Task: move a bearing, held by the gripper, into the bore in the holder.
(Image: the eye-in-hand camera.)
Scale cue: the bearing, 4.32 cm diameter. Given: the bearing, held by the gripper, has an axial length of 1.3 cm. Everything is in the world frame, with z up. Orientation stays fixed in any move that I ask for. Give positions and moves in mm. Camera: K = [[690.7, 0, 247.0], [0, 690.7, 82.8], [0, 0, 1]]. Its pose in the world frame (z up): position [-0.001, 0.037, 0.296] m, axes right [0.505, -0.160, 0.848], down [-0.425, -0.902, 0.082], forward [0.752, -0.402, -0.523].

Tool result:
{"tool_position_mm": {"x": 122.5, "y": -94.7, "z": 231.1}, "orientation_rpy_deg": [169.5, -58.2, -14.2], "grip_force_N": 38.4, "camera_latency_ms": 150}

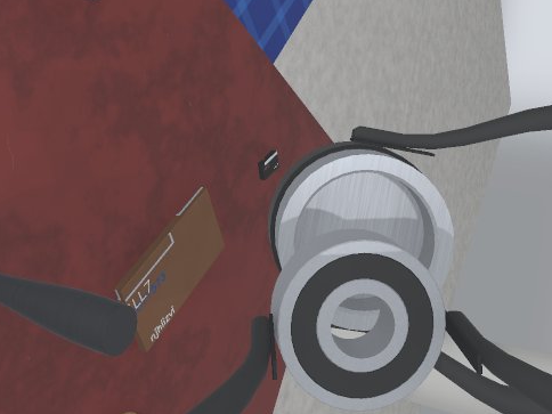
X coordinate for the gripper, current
122.5 mm

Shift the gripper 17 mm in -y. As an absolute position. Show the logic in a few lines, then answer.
Now at {"x": 122.5, "y": -94.7, "z": 231.1}
Move by {"x": 0.0, "y": -17.0, "z": 0.0}
x: 122.5 + 0.0 = 122.5
y: -94.7 - 17.0 = -111.7
z: 231.1 + 0.0 = 231.1
Answer: {"x": 122.5, "y": -111.7, "z": 231.1}
